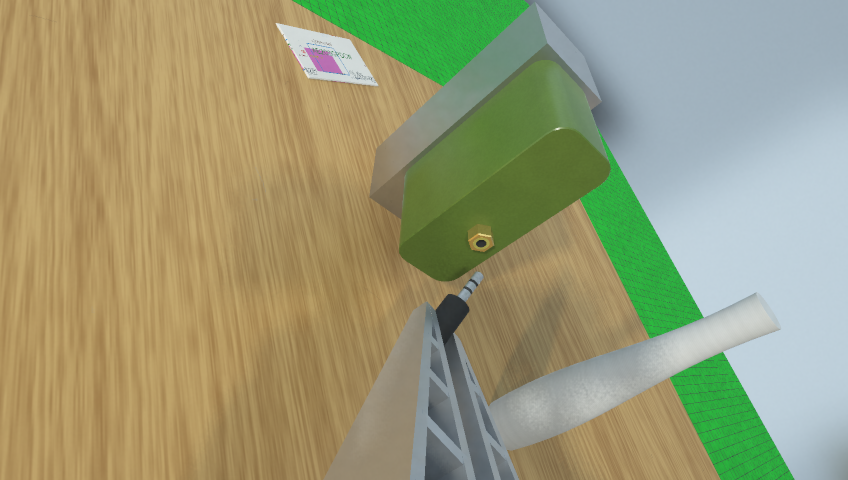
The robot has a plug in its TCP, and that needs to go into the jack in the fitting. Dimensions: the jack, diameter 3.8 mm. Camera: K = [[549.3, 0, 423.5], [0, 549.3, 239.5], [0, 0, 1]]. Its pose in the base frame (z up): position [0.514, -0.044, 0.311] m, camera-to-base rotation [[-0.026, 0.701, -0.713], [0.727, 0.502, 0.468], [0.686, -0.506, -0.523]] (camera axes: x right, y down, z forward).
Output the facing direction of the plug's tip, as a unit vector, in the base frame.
[-0.82, 0.31, 0.47]
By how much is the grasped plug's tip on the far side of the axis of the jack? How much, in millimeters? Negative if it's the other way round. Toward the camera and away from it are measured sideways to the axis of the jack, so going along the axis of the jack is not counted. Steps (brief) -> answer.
Tip at (480, 274), jack at (481, 243)
Gap along the axis ≈ 12.7 mm
Pushed straight in, it lands at (478, 247)
Its miss has a component of 3.9 px away from the camera
Scale that way ≈ 1.98 px/mm
Offset = 3.9 / 1.98 = 2.0 mm
=> 2.0
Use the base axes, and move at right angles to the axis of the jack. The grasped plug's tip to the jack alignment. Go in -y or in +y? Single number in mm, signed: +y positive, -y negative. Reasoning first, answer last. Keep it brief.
Move right ≈ 1.1 mm, along [0.00, 0.64, 0.77]
Move away from the camera ≈ -2.0 mm, along [0.00, 0.77, -0.64]
y: 1.1 × 0.64 + -2.0 × 0.77 = -0.8 mm
=> -0.8
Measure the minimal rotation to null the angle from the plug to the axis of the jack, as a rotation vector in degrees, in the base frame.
[0, -29, 19]
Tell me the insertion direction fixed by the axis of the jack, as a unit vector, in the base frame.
[-1.00, 0.00, 0.00]
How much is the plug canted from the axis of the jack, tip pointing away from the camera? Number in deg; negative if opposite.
-5
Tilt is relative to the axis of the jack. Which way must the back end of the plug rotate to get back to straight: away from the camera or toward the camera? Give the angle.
Toward the camera, 5°
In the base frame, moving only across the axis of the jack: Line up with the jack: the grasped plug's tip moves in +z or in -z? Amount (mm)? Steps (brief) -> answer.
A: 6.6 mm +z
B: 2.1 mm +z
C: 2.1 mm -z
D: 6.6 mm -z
Move right ≈ 1.1 mm, along [0.00, 0.64, 0.77]
Move away from the camera ≈ -2.0 mm, along [0.00, 0.77, -0.64]
z: 1.1 × 0.77 + -2.0 × -0.64 = 2.1 mm
=> B
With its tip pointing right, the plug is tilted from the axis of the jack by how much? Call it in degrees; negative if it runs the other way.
34
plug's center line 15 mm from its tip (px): (456, 305)
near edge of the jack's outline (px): (481, 239)
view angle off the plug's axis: 60°
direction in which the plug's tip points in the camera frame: [0.57, -0.66, 0.49]
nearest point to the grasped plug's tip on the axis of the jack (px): (483, 270)
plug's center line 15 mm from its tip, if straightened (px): (482, 309)
